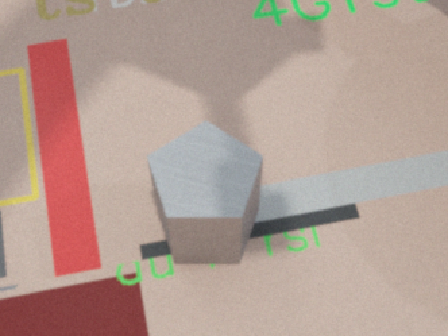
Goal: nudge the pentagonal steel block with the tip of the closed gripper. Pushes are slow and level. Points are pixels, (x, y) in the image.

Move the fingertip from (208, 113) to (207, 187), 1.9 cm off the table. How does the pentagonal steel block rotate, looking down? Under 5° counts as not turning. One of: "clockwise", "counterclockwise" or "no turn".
no turn
